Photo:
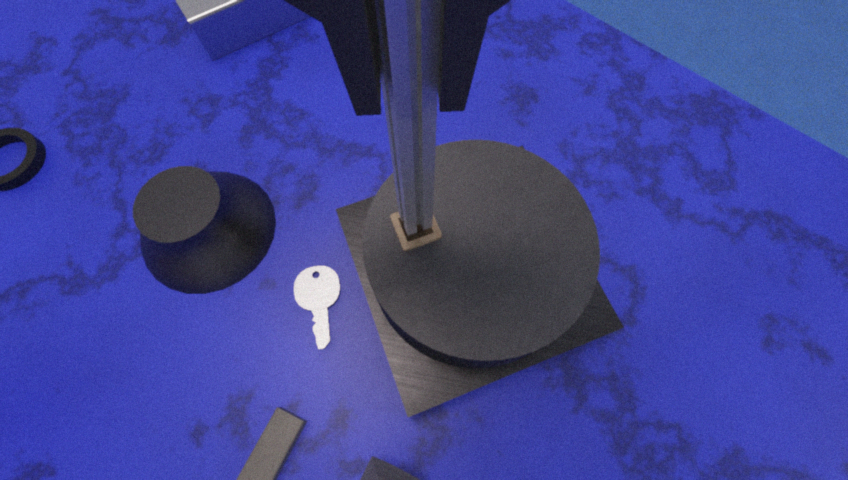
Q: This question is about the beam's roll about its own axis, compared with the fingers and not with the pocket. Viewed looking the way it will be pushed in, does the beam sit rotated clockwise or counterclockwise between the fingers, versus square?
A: counterclockwise
